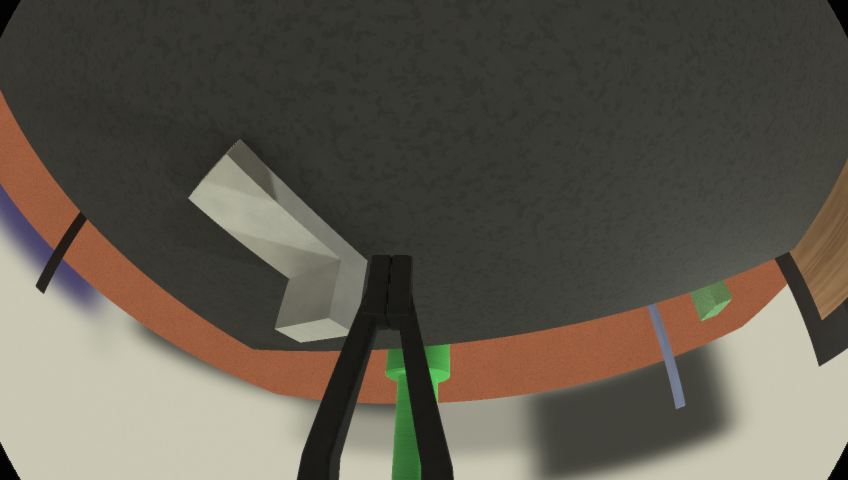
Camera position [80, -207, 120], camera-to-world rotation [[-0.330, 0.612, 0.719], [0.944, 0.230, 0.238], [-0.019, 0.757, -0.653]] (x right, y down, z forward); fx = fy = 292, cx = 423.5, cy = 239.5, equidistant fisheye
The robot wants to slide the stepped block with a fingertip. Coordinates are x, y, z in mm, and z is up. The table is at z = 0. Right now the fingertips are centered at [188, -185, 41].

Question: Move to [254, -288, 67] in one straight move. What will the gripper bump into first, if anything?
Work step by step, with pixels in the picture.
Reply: Path of the gripper's tip: [393, 264] to [206, 316]
Height above the table: 41 mm to 67 mm
Nothing is in the way.
Answer: Nothing
